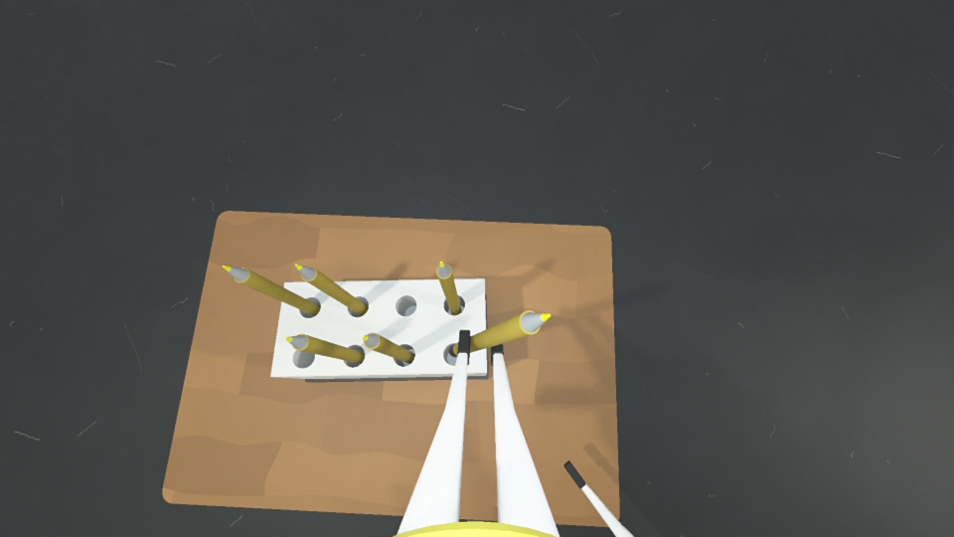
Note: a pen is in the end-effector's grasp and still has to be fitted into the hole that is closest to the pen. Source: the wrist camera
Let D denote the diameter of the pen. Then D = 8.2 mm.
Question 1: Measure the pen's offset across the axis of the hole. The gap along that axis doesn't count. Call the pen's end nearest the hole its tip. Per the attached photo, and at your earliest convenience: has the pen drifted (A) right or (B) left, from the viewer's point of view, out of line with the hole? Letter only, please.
A
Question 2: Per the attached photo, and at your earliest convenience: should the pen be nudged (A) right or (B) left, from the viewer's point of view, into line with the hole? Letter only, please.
B
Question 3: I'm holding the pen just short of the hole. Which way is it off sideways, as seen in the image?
Right.
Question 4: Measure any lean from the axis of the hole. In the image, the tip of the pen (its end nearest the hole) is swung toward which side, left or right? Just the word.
left
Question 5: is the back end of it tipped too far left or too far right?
right
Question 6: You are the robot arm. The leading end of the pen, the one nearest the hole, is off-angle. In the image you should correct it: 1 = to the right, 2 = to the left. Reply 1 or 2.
1
